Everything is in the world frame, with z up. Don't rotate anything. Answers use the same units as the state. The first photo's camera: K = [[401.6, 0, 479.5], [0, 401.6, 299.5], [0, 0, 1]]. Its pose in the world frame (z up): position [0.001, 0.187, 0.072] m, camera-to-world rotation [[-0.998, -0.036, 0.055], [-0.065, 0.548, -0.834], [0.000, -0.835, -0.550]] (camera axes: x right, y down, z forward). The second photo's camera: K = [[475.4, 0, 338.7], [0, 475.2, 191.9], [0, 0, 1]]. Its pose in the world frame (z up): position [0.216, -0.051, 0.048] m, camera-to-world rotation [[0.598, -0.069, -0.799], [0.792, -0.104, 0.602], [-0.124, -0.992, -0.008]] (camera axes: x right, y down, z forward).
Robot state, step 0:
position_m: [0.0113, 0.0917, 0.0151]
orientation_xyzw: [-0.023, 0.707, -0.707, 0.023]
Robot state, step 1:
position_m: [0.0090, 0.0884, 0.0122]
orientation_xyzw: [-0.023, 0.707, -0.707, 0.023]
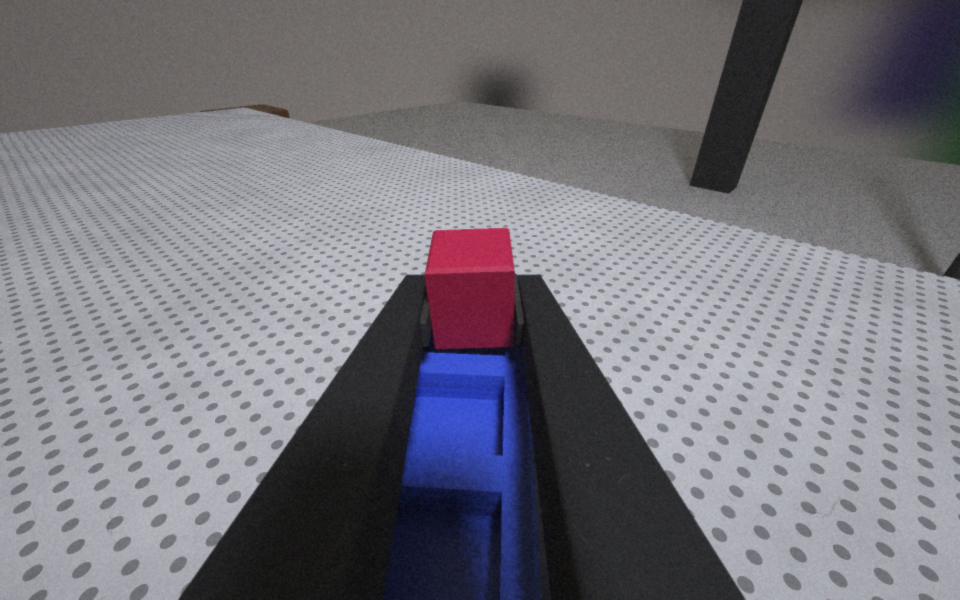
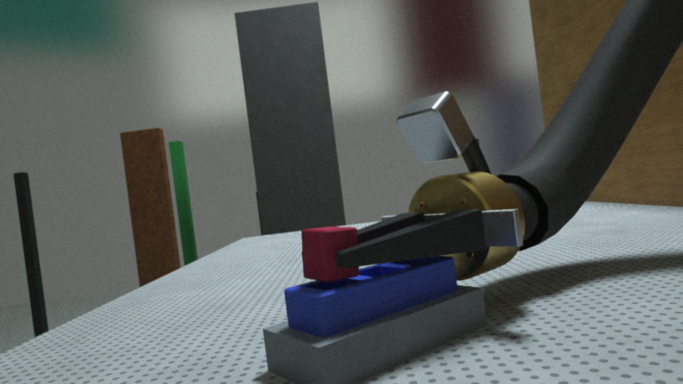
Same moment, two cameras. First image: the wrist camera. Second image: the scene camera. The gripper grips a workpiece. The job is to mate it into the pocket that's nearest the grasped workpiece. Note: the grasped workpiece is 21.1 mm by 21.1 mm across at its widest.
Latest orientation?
[-0.023, 0.707, -0.707, 0.023]
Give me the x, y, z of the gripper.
[0.0090, 0.0884, 0.0122]
